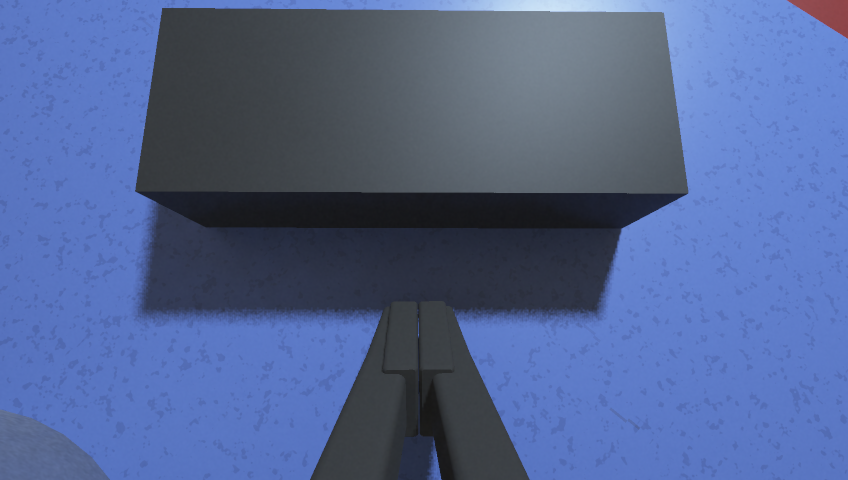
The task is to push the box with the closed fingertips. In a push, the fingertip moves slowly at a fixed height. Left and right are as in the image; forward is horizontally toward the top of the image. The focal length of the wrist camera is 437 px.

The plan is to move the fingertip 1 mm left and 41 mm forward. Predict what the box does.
It slides along with almost no turn.

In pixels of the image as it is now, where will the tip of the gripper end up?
[416, 168]
